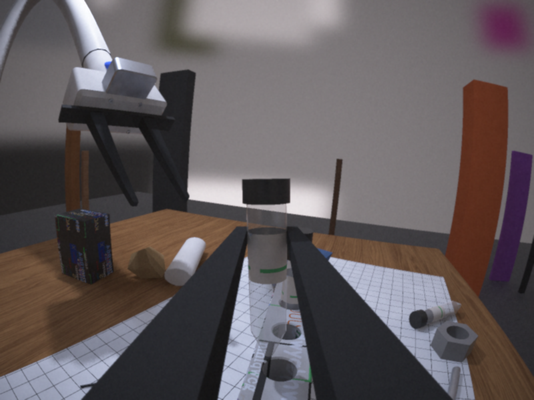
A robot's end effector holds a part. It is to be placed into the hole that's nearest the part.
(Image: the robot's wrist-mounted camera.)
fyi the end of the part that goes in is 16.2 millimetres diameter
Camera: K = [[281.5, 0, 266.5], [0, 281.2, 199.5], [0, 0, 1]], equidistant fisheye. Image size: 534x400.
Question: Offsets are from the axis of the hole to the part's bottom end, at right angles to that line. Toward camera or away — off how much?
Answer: 2 mm toward the camera.

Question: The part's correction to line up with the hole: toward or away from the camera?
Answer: Away

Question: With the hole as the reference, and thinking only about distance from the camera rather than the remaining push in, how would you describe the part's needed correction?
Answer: Further from the camera

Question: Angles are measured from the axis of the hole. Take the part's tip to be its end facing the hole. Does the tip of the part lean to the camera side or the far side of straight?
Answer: It leans to the camera side, by 4°.

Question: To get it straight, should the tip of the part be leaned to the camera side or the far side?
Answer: Lean it 4° to the far side.

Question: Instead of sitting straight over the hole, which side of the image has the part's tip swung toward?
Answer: Right

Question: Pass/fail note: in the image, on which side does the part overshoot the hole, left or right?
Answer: Left

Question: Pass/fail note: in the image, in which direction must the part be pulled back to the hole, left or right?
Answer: Right
